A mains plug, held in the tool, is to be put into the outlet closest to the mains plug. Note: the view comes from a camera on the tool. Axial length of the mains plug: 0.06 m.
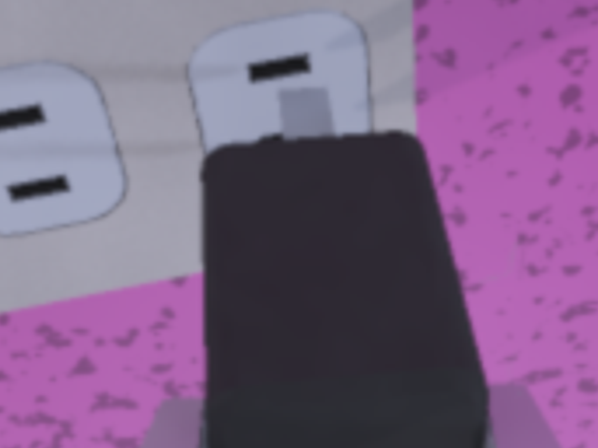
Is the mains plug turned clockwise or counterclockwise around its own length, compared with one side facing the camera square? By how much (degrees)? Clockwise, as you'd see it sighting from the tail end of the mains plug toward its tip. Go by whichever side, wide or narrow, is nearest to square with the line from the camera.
Clockwise, 4 degrees
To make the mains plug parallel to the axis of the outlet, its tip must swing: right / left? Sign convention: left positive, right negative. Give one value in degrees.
4
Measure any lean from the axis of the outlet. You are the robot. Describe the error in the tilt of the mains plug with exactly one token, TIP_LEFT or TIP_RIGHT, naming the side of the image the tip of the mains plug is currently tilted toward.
TIP_RIGHT
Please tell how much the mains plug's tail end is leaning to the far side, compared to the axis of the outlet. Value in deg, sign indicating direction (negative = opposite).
-12
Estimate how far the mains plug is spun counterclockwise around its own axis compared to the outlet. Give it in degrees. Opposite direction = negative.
-4
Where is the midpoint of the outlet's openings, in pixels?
(284, 105)
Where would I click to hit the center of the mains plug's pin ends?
(305, 134)
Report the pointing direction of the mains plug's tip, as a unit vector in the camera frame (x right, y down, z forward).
[-0.11, -0.67, 0.74]
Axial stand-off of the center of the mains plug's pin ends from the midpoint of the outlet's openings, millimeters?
5 mm
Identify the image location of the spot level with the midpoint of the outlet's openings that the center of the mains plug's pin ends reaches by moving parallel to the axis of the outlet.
(297, 106)
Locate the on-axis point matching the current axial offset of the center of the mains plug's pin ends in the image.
(291, 133)
